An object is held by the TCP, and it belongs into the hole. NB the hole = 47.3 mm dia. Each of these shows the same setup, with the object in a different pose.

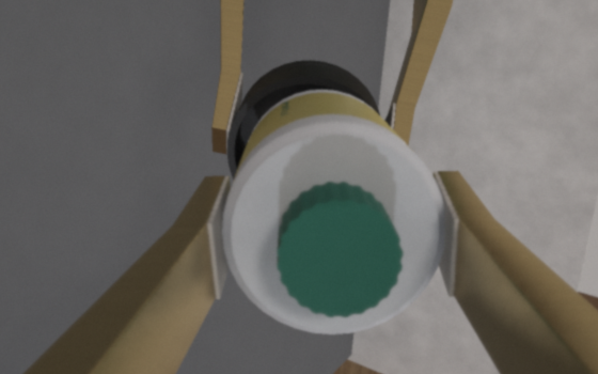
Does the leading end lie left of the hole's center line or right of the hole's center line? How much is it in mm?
right, 4.4 mm
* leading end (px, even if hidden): (320, 164)

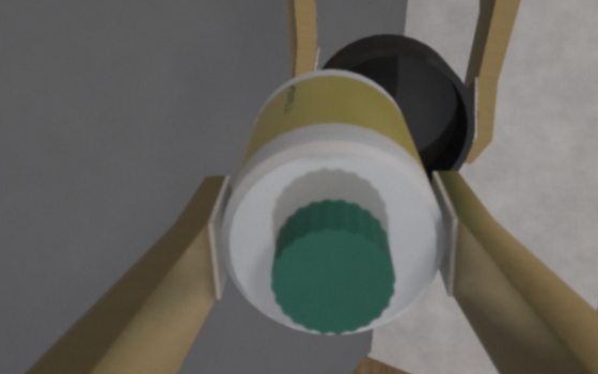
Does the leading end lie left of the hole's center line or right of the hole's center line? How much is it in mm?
left, 19.0 mm
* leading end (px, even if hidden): (329, 143)

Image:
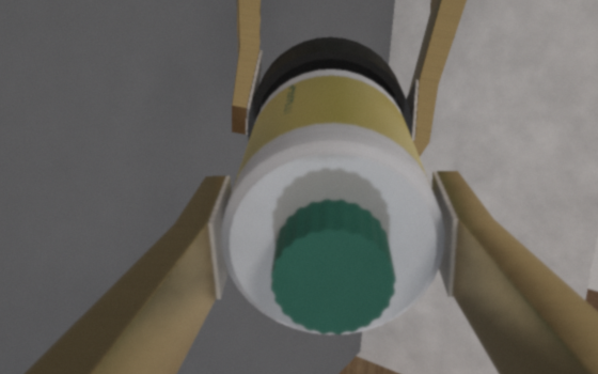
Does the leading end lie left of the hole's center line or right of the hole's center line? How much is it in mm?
0.0 mm
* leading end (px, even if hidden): (329, 143)

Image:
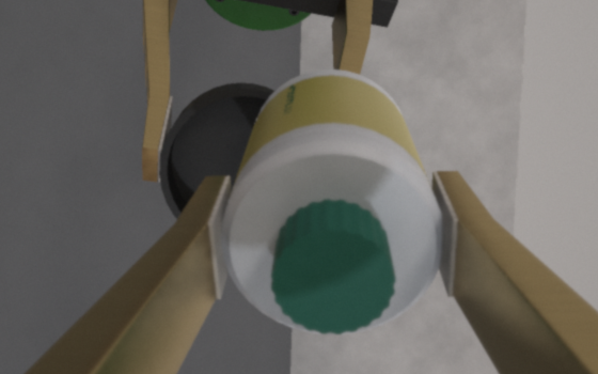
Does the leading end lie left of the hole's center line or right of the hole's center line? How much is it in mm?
right, 25.7 mm
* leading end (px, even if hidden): (329, 143)

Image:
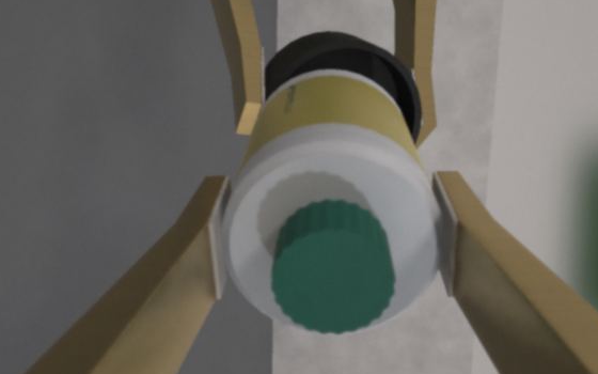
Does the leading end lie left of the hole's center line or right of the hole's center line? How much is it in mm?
left, 6.8 mm
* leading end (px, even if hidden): (329, 143)

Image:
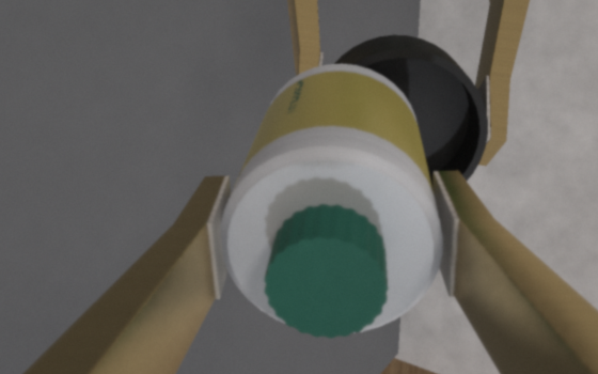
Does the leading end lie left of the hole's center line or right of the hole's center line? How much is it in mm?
left, 17.7 mm
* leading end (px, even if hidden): (339, 137)

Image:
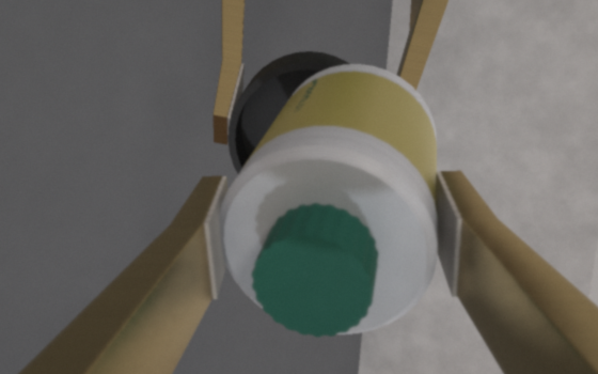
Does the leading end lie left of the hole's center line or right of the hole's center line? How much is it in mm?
right, 15.5 mm
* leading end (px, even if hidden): (356, 137)
